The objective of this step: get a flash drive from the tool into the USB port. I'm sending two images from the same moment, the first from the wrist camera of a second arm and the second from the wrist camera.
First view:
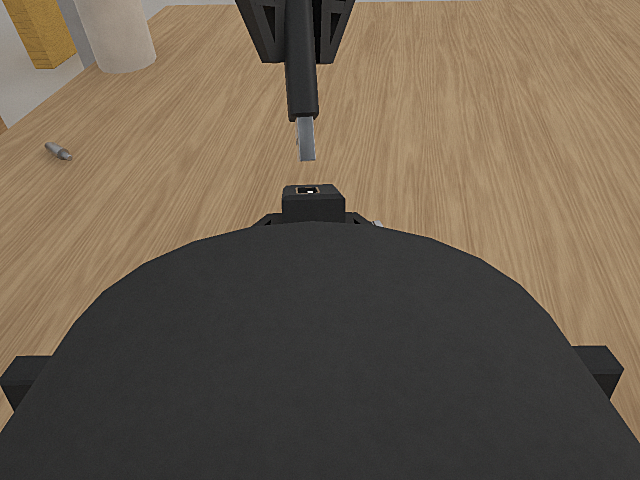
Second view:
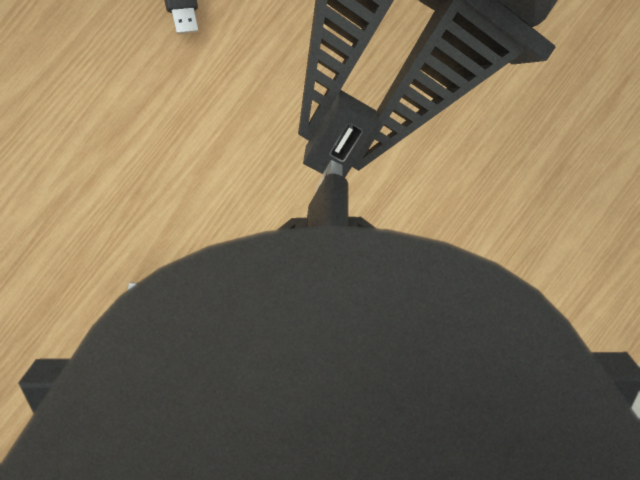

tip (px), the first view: (306, 161)
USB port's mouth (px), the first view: (307, 190)
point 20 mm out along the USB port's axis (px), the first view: (304, 113)
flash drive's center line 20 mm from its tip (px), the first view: (301, 89)
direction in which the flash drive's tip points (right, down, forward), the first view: [0.07, 0.99, 0.15]
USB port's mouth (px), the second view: (345, 142)
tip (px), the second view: (328, 176)
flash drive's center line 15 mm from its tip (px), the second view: (327, 200)
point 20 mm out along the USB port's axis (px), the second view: (346, 167)
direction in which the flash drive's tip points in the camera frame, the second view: [0.04, -0.62, 0.78]
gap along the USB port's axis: 7.0 mm
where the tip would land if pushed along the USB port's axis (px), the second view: (329, 167)
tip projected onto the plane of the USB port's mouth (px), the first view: (307, 185)

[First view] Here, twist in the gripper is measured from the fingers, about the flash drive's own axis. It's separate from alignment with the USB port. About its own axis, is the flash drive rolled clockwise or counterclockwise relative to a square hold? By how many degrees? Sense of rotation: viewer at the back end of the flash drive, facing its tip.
27° clockwise

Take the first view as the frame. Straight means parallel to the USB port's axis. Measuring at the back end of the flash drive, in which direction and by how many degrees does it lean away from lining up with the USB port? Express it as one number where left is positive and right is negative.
+2°

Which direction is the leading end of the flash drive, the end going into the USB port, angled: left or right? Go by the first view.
right

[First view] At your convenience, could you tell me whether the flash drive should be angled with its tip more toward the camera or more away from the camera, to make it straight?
Away

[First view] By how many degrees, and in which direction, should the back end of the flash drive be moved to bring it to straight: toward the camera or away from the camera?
4°, toward the camera

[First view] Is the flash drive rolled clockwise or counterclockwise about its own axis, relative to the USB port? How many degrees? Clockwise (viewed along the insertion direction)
3° counterclockwise

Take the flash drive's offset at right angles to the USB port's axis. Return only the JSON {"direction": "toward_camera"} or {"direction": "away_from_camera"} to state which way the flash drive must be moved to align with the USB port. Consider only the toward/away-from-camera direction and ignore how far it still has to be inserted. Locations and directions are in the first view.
{"direction": "toward_camera"}

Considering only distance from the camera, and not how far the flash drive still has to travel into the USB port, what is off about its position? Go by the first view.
It is too far from the camera

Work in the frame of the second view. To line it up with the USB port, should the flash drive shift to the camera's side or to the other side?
the camera's side

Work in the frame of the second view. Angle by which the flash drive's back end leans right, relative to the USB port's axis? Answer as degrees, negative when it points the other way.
0
